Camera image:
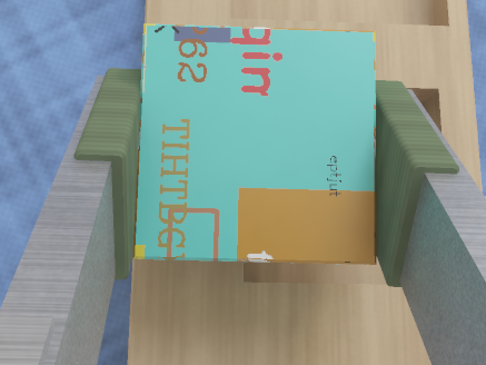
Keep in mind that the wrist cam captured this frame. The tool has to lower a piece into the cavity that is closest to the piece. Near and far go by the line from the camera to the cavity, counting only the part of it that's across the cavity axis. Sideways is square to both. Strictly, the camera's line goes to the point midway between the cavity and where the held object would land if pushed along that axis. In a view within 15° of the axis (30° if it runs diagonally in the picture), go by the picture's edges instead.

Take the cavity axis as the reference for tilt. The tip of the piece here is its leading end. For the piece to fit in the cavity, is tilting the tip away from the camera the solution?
No

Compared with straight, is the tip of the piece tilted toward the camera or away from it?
The tip is tilted 6° away from the camera.

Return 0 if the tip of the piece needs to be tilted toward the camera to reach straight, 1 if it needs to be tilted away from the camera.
0

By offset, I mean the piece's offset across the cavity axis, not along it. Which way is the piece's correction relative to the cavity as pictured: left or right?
Right

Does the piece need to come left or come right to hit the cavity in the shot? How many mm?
Right, 20 mm
